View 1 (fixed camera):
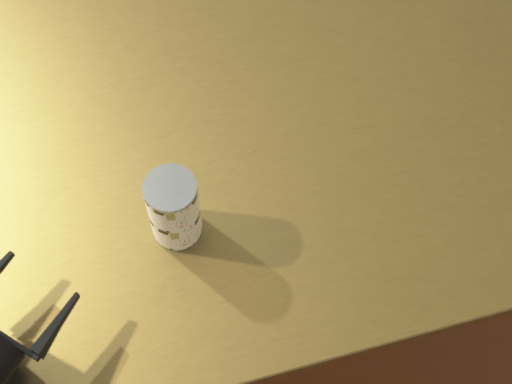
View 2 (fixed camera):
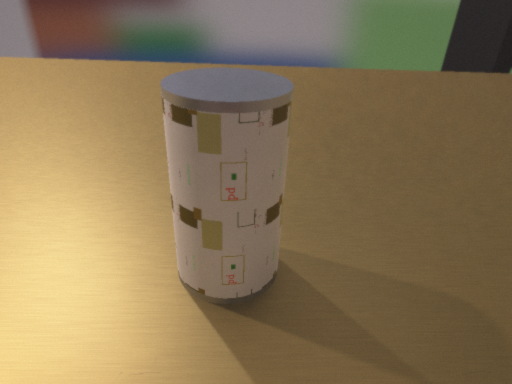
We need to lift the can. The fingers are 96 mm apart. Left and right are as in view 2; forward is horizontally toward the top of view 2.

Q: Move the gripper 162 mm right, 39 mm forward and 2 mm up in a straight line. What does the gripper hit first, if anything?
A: Nothing
